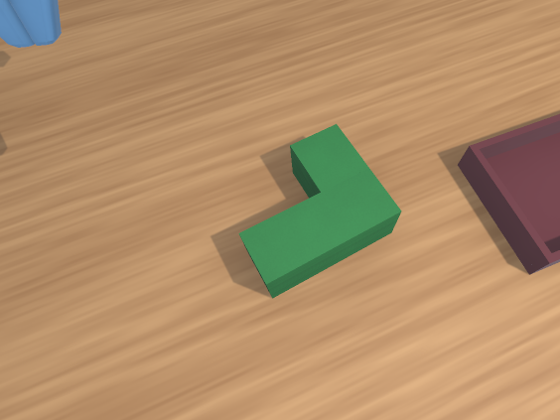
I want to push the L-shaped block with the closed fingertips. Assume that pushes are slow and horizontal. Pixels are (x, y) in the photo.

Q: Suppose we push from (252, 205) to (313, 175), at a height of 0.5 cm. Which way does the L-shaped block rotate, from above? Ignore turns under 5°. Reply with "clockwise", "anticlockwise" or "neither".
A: clockwise

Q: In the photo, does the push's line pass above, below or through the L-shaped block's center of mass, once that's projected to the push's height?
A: Above it

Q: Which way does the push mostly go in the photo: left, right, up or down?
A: right
